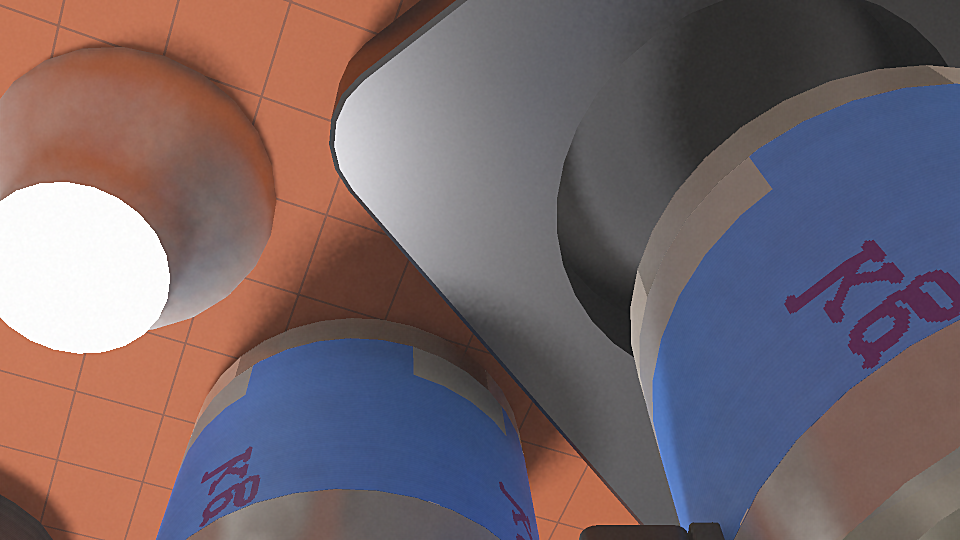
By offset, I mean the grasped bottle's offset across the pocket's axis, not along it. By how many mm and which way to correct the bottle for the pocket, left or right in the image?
4.5 mm left
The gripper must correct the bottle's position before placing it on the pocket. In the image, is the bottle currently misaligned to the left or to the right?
To the right
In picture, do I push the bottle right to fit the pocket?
No
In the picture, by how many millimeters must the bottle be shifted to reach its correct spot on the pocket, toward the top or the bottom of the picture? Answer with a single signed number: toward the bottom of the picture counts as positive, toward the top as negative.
-2.5 mm
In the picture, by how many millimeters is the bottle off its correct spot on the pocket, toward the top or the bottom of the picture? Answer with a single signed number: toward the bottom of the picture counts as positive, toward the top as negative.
+2.5 mm
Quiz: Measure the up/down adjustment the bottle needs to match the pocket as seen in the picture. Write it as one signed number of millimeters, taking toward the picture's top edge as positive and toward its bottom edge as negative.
+2.5 mm
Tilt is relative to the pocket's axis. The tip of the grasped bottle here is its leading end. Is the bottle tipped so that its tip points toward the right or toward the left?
Its tip points toward the right.
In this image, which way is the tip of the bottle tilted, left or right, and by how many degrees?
Right, 3 degrees
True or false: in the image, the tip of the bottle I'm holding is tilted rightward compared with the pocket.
True
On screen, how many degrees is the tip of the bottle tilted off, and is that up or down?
2°, up
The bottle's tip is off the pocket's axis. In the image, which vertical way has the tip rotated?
Up
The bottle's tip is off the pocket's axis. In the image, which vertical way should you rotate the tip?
Down
